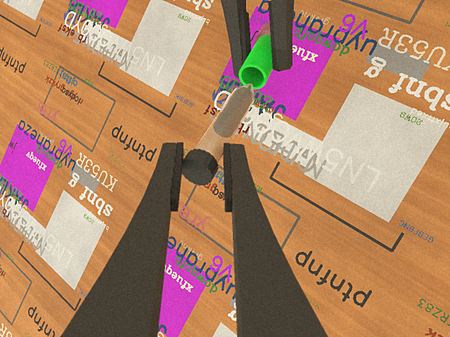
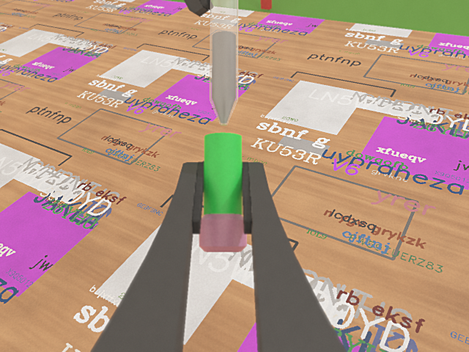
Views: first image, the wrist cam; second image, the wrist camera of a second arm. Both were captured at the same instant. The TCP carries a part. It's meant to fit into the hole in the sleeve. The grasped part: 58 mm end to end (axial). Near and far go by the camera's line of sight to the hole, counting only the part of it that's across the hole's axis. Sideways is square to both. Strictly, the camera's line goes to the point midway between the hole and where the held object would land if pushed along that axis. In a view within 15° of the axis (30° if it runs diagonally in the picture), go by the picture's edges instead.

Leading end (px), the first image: (250, 85)
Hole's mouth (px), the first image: (252, 77)
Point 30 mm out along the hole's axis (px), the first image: (229, 118)
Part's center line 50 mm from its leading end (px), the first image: (205, 157)
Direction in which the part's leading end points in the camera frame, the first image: [0.37, -0.65, 0.66]
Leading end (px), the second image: (223, 125)
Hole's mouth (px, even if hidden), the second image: (223, 136)
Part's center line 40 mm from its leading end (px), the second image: (224, 15)
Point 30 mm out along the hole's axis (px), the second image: (223, 54)
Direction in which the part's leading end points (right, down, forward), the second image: [0.00, 1.00, -0.09]
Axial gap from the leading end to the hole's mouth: 4.6 mm
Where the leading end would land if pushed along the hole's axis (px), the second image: (223, 137)
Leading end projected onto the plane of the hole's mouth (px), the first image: (253, 80)
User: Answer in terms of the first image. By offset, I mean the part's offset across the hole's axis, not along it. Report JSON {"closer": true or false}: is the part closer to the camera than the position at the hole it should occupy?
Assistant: {"closer": false}
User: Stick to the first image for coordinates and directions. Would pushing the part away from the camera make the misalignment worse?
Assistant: Yes
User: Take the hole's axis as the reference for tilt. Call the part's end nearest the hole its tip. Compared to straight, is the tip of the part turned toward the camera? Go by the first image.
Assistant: No
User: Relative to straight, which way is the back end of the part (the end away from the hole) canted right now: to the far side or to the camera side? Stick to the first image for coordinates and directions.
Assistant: Camera side
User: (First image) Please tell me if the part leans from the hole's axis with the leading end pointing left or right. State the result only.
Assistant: Right
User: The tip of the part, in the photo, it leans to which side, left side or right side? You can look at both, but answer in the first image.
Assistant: right
